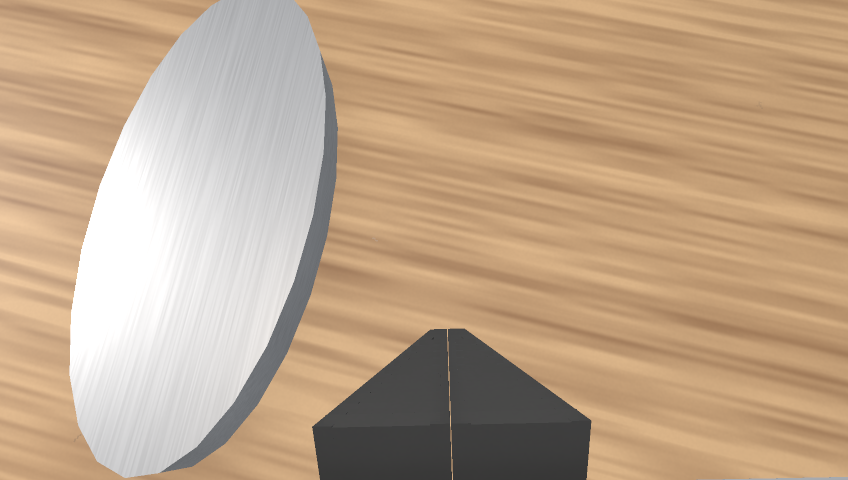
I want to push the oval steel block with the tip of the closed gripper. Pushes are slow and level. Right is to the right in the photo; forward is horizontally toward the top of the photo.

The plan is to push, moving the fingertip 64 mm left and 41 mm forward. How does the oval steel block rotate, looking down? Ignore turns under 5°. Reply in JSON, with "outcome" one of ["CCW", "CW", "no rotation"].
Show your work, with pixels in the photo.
The push goes from (448, 354) to (206, 200).
In the photo, it goes mostly left.
The center of mass is at (217, 211). Projected to the push's height, it's at (213, 208).
The push's line passes through the center of mass.
Pushing left, through the center of mass, slides it with almost no turn.
Answer: {"outcome": "no rotation"}
